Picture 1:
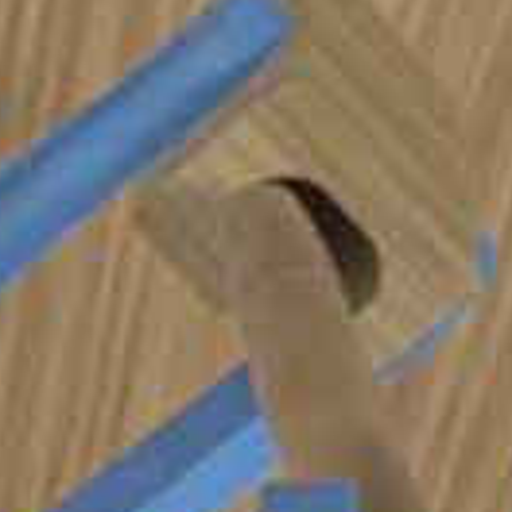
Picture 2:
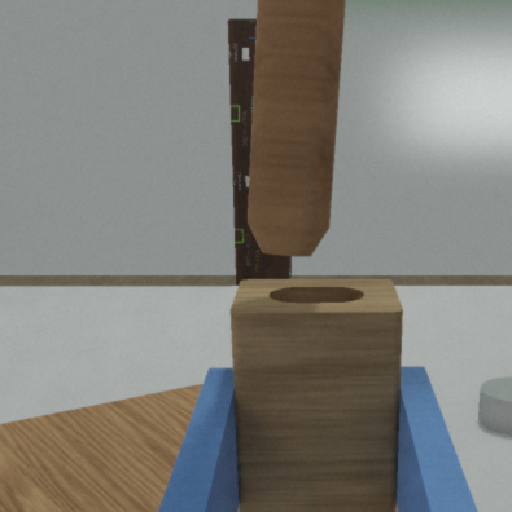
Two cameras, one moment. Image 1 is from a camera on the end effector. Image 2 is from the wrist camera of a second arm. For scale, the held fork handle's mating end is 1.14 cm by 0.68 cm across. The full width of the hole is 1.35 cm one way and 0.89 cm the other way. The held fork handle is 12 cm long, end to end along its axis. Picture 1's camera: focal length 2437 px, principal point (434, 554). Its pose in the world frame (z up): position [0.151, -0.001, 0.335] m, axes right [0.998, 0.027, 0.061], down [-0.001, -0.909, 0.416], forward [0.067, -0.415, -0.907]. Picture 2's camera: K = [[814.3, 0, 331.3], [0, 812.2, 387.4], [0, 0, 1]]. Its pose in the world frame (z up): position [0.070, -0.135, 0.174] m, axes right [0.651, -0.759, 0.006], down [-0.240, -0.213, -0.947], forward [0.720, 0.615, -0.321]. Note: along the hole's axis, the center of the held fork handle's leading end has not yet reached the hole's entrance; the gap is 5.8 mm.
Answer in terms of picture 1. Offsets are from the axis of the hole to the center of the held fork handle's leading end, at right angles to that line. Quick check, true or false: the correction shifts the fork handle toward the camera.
False
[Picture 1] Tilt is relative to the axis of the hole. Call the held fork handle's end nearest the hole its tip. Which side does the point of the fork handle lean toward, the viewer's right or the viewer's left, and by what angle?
The viewer's left, 8°
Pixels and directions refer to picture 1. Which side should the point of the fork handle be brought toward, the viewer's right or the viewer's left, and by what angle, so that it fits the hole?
The viewer's right, 8°
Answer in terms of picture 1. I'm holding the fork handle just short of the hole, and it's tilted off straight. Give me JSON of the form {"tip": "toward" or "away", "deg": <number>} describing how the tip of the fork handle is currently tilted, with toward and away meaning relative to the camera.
{"tip": "away", "deg": 2}
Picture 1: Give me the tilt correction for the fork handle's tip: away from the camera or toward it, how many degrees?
Toward the camera, 2°
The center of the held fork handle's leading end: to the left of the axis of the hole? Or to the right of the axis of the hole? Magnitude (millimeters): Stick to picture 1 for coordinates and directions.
left, 3 mm
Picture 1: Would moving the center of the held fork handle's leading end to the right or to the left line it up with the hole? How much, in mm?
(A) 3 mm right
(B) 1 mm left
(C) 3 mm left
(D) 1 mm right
A
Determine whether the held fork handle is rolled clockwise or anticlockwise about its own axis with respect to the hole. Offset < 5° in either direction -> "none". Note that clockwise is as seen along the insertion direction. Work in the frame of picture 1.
clockwise
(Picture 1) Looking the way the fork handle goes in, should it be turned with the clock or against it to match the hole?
Against it
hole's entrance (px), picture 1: (307, 250)
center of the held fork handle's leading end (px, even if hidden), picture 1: (269, 236)
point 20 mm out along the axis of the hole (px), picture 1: (301, 340)
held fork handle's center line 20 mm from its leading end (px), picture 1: (298, 322)
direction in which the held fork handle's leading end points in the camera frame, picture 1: [-0.16, -0.42, 0.90]
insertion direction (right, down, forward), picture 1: [-0.02, -0.44, 0.90]
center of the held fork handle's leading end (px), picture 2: (286, 254)
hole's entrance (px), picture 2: (316, 294)
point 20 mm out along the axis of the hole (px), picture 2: (315, 147)
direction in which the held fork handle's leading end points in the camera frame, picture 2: [-0.07, 0.97, 0.25]
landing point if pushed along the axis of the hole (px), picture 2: (287, 294)
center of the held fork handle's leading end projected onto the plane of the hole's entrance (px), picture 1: (272, 213)
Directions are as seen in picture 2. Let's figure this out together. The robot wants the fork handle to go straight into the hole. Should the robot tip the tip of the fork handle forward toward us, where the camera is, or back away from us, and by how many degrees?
Back away from us, 7 degrees.
